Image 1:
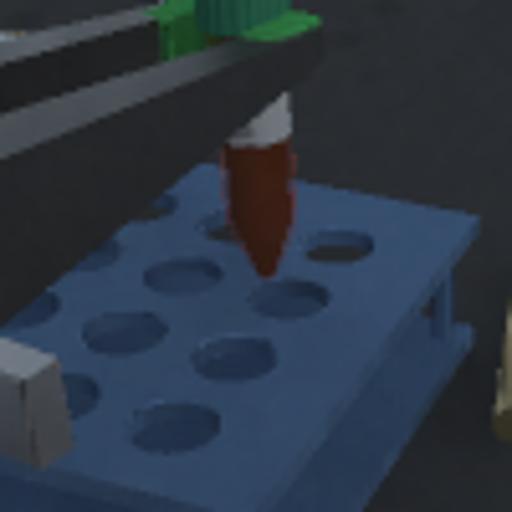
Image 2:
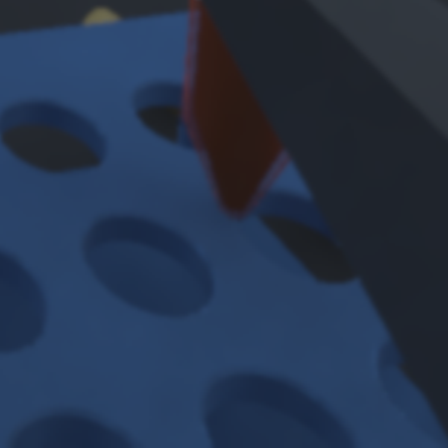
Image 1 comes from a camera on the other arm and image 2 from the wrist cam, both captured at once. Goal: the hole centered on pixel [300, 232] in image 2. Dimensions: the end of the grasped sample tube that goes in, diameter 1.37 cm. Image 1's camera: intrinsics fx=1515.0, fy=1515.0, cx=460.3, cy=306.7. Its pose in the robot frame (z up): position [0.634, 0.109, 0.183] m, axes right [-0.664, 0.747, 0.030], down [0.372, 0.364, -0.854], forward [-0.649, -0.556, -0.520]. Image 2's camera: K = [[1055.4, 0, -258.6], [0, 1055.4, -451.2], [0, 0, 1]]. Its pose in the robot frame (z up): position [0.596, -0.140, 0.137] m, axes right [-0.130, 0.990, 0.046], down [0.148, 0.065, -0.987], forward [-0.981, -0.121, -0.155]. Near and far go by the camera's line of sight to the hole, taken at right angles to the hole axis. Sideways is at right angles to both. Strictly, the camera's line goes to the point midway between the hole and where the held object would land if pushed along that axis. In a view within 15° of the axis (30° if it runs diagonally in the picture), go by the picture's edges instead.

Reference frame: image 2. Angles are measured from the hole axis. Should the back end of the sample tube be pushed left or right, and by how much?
Right, 2°
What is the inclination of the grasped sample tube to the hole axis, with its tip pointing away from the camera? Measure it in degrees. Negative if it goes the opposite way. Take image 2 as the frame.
2
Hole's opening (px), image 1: (288, 297)
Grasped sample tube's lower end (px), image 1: (267, 277)
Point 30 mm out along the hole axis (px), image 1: (283, 156)
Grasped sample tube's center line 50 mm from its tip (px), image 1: (245, 33)
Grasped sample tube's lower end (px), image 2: (232, 209)
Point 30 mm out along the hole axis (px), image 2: (331, 19)
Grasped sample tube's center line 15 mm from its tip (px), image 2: (241, 107)
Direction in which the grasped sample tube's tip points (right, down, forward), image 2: [0.00, 0.99, 0.16]
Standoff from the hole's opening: 0.6 mm
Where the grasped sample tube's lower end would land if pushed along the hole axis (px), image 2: (232, 213)
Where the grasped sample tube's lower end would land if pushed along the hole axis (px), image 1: (267, 279)
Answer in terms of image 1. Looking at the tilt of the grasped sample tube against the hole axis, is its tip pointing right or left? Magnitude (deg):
Right, 2°
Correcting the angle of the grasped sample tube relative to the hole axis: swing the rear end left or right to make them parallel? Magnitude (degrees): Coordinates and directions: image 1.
Right, 2°
